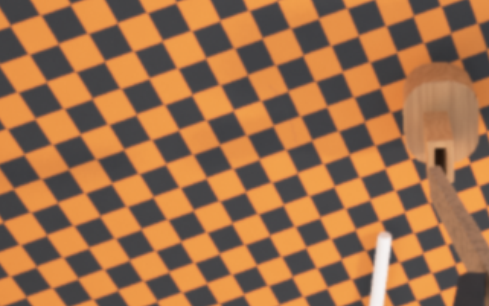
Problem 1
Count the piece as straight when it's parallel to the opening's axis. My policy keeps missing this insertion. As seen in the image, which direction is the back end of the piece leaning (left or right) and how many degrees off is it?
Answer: Right, 9 degrees

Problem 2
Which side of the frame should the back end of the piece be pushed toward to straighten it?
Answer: Left

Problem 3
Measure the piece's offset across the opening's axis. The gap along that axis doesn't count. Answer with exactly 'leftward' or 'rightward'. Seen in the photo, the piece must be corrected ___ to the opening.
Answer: rightward

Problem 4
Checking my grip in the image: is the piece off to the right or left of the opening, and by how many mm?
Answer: Left, 2.3 mm

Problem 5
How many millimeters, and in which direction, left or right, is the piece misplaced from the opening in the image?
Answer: 2.3 mm, left

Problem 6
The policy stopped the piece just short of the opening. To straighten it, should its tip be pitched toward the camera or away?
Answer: Its tip should be pitched toward the camera.

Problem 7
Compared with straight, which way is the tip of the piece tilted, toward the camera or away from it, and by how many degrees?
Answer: Away from the camera, 5°
